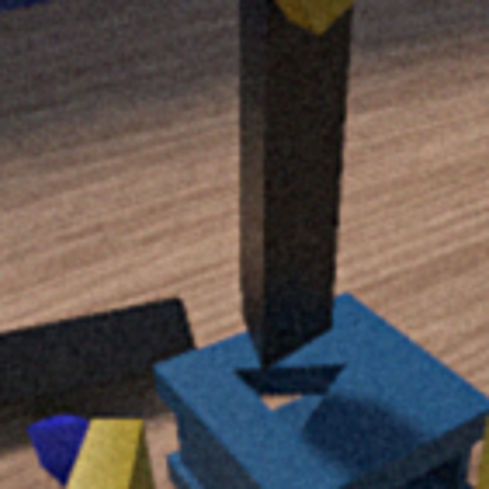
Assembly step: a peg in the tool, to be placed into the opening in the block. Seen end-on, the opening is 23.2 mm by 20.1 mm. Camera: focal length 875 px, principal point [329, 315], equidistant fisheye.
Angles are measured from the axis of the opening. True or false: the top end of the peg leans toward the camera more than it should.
True

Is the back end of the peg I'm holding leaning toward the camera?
Yes.

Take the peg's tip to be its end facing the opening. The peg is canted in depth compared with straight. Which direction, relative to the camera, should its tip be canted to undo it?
Toward the camera

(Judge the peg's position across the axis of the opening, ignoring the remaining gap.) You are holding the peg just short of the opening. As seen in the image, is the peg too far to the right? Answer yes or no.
No

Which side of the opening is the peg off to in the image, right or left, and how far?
Left, 2.5 mm

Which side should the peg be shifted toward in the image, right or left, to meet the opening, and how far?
Right, 2.5 mm

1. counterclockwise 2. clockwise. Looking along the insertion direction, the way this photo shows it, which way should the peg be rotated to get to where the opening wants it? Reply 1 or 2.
1

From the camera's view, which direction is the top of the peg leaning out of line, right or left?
Right

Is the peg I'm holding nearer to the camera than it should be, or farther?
It's farther than it should be.

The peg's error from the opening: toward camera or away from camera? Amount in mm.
Away from camera, 1.9 mm.

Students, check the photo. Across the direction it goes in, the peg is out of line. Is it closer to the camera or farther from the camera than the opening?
Farther
